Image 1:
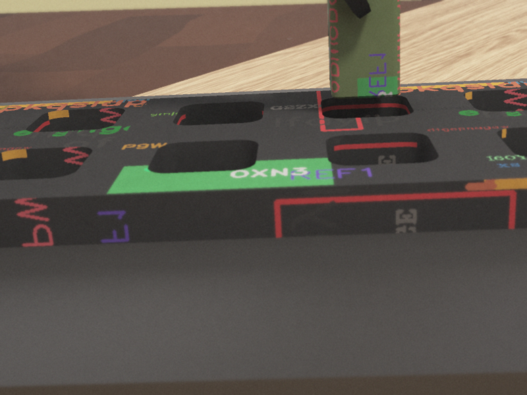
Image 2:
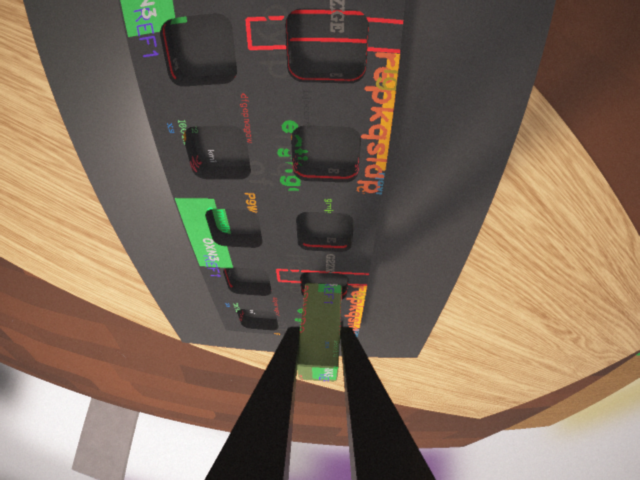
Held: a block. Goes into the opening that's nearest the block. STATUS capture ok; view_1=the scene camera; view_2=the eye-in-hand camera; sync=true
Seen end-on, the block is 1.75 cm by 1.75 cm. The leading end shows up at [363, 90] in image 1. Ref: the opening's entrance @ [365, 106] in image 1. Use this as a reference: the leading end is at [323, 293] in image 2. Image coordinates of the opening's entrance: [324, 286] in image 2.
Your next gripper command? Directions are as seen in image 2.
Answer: It's lined up and straight, so push it straight in.
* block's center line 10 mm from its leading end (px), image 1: [363, 53]
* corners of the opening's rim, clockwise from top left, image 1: [320, 98], [404, 94], [416, 115], [322, 119]
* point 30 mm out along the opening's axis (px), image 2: [320, 340]
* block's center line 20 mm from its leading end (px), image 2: [320, 328]
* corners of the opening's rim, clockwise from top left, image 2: [299, 271], [349, 273], [346, 300], [301, 298]
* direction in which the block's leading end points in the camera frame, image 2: [0.06, -0.74, 0.67]
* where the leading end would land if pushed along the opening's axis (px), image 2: [323, 286]
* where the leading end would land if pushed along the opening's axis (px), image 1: [364, 106]

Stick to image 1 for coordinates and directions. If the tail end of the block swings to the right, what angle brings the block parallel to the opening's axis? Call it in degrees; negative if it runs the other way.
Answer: 0
